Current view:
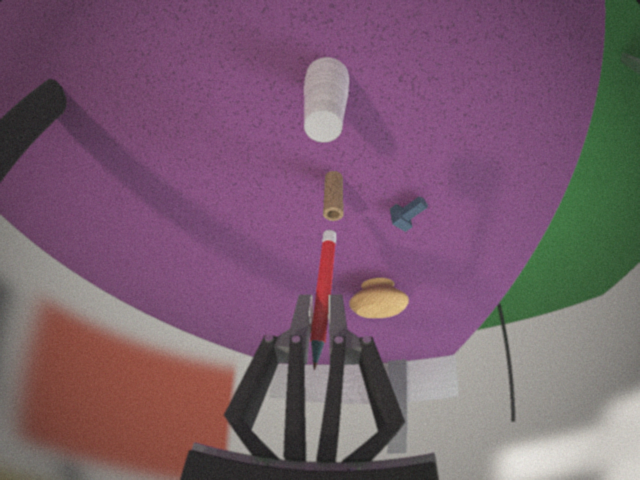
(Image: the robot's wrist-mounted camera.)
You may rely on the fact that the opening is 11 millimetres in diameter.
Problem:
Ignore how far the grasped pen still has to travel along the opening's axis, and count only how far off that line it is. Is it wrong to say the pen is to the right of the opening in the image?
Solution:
Yes
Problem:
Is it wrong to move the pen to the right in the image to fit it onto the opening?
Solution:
No
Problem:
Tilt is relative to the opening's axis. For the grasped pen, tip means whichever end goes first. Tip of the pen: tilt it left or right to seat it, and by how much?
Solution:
Left by 3°
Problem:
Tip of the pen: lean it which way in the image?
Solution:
Left
